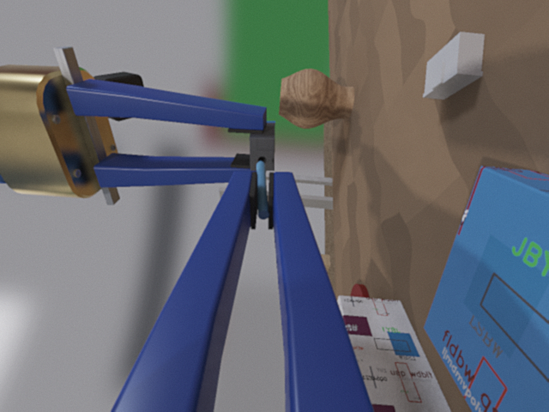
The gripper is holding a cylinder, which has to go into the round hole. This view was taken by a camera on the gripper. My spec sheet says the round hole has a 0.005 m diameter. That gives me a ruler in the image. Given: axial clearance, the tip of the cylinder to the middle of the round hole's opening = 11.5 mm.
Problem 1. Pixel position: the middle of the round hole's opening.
[262, 160]
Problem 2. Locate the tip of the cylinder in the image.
[260, 163]
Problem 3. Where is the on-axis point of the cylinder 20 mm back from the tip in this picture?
[261, 180]
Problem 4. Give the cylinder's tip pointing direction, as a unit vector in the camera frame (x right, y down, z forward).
[-0.06, -0.55, 0.84]
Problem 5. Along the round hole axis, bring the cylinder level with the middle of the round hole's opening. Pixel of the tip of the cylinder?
[261, 154]
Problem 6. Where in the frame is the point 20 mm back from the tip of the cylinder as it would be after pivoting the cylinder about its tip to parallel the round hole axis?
[258, 180]
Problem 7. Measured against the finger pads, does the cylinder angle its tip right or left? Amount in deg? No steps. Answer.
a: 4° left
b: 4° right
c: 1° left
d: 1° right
a
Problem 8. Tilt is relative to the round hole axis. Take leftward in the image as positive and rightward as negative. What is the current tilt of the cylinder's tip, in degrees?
4°
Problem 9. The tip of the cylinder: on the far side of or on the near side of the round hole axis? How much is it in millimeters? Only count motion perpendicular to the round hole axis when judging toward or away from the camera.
near side, 3.6 mm
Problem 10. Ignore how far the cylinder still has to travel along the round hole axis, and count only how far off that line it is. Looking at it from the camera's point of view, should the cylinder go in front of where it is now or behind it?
behind
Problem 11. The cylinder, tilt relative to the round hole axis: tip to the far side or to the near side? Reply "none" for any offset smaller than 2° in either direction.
none
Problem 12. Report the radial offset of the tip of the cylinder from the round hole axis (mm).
3.7 mm
